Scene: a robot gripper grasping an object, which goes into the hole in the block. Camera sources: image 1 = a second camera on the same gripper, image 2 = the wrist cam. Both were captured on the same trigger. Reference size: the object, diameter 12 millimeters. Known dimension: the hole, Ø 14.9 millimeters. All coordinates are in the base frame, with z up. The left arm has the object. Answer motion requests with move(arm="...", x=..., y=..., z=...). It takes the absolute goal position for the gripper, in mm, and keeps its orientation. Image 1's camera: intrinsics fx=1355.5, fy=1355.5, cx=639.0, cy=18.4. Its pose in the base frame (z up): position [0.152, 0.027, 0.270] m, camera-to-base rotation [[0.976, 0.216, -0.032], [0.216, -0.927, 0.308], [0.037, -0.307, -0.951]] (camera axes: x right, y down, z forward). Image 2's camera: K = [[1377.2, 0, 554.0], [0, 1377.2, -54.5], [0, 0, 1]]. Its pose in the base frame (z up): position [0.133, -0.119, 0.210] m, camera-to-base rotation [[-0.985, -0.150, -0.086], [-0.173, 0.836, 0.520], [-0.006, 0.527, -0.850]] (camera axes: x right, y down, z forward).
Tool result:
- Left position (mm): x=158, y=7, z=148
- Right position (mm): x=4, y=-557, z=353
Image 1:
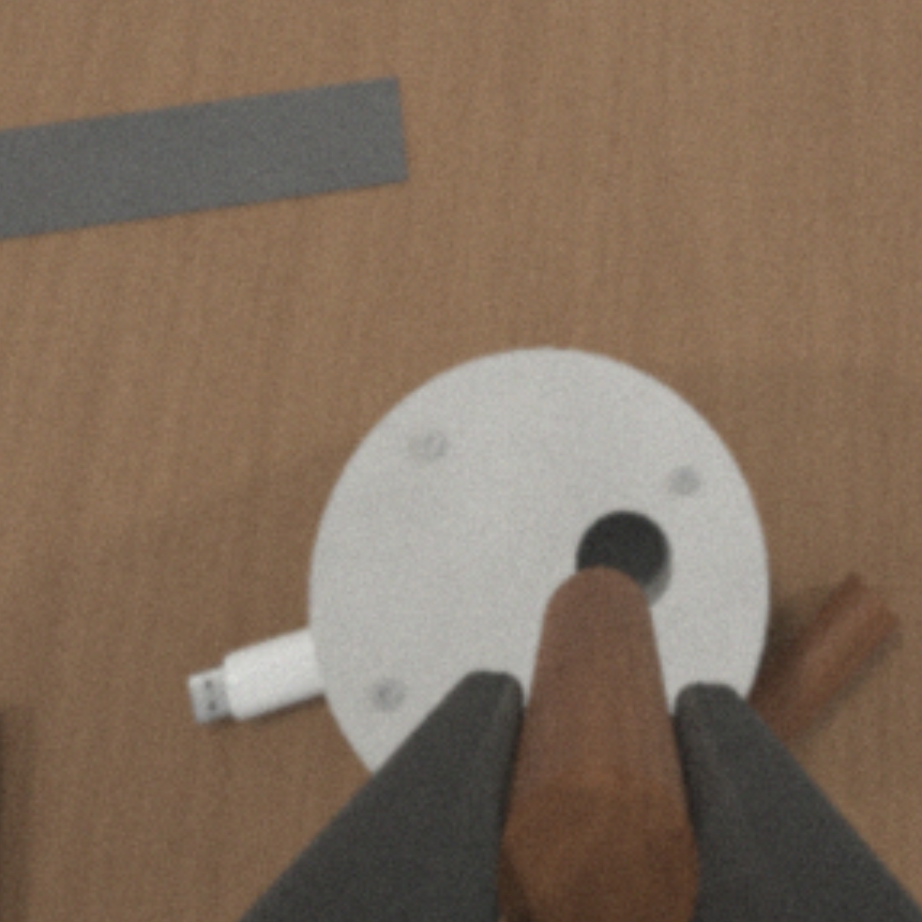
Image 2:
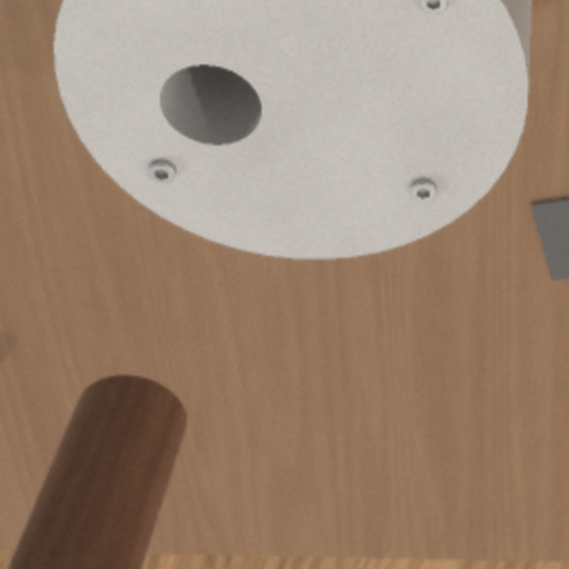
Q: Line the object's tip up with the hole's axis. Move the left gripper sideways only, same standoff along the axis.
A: move(arm="left", x=162, y=10, z=148)
